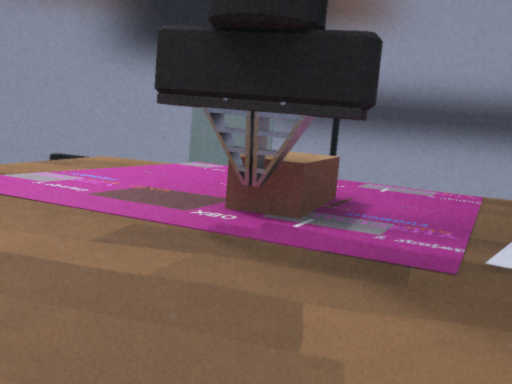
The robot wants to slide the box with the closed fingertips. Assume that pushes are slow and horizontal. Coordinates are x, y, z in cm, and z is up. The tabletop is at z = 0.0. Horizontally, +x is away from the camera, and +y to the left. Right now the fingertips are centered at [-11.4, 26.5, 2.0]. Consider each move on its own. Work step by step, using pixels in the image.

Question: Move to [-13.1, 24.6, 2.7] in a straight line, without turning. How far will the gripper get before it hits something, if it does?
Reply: Path of the gripper's tip: [252, 185] to [287, 179]
Height above the table: 2.0 cm to 2.7 cm
Nothing is in the way.
Answer: All the way

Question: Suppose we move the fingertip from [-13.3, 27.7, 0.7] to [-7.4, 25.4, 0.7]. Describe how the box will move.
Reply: Center of mass: [289, 179]
Path: [229, 209] to [268, 198]
The line of the push goes through the center of mass.
That leaves almost no lever to turn it.
Answer: It slides along with almost no turn.

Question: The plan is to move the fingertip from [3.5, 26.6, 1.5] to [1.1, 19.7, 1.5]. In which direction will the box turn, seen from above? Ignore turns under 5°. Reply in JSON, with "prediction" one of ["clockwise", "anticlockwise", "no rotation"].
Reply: Center of mass: [289, 179]
Path: [251, 170] to [336, 180]
Looking along the push, its line passes 5.7 cm left of the center of mass.
Pushing on the left turns it clockwise.
Answer: {"prediction": "clockwise"}

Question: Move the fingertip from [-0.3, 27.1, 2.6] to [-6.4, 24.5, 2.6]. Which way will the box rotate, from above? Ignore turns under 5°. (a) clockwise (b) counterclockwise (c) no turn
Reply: Center of mass: [289, 179]
Path: [246, 160] to [283, 170]
Looking along the push, its line passes 1.7 cm right of the center of mass.
Pushing on the right turns it counterclockwise.
Answer: b

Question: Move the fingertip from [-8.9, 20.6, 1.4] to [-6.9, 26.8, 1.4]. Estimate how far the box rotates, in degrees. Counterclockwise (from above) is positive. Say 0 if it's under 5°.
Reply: Center of mass: [289, 179]
Path: [345, 197] to [248, 185]
Looking along the push, its line passes 4.1 cm left of the center of mass.
Pushing on the left turns it clockwise.
Answer: -41
